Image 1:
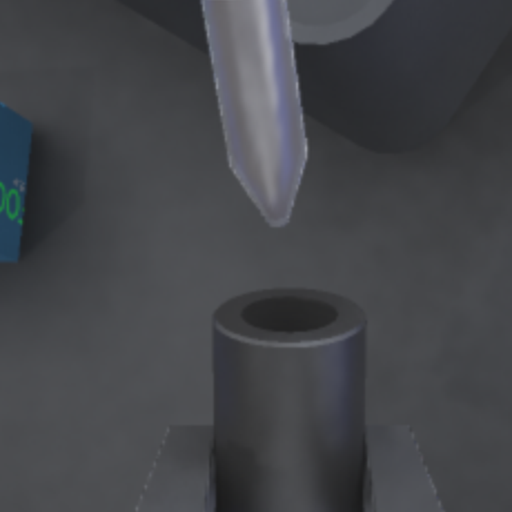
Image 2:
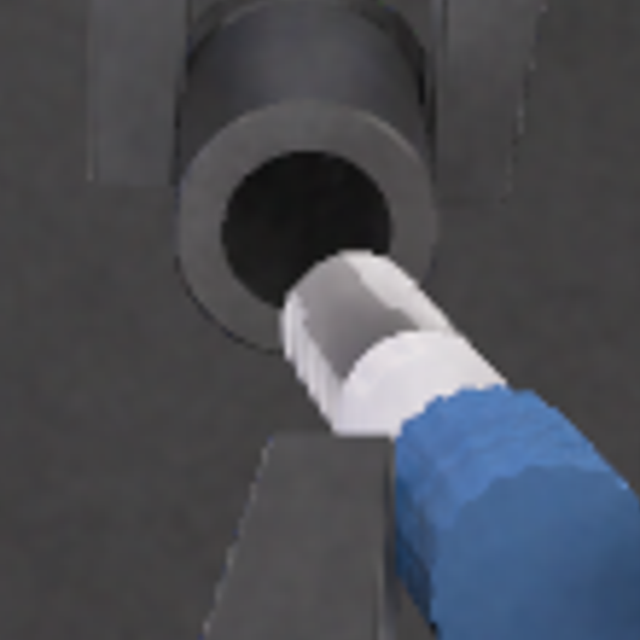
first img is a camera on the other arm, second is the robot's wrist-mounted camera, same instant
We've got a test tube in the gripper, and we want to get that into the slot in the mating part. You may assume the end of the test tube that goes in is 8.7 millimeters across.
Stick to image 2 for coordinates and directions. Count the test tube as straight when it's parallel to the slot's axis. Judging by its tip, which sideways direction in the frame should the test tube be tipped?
Right
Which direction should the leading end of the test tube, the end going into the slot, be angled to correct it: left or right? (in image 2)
right
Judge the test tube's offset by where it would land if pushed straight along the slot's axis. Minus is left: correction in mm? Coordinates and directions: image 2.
-1.2 mm
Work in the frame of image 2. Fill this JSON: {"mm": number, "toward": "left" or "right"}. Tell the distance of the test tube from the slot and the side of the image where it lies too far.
{"mm": 1.2, "toward": "right"}
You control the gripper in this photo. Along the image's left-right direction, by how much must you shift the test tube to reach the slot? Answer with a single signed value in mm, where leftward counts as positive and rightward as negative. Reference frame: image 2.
+1.2 mm
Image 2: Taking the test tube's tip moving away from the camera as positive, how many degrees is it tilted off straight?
7°
